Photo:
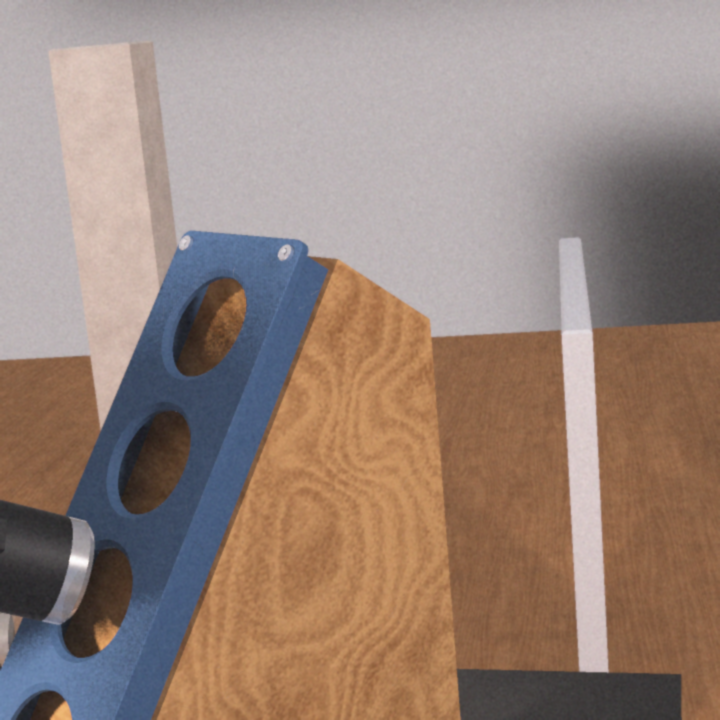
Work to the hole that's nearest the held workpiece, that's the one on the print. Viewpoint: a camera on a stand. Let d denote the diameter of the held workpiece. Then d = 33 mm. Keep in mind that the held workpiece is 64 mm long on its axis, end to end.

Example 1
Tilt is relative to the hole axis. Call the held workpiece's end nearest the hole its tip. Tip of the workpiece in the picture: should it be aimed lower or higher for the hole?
lower
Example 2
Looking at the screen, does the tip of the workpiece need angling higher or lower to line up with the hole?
Lower
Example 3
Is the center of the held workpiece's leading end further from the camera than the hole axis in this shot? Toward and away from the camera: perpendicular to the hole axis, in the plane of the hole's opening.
yes
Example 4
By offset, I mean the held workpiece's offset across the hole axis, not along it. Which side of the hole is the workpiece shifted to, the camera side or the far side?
The far side, 2.0 mm.
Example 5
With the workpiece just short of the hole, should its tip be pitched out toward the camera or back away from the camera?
Back away from the camera
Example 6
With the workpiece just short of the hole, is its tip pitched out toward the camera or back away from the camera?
Out toward the camera
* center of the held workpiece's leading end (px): [76, 573]
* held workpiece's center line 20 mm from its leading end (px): [15, 559]
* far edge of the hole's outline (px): [59, 589]
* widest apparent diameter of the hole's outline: 116 px
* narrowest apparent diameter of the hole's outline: 67 px
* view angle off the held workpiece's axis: 74 degrees
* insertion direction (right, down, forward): [0.64, 0.38, 0.67]
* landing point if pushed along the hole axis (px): [93, 579]
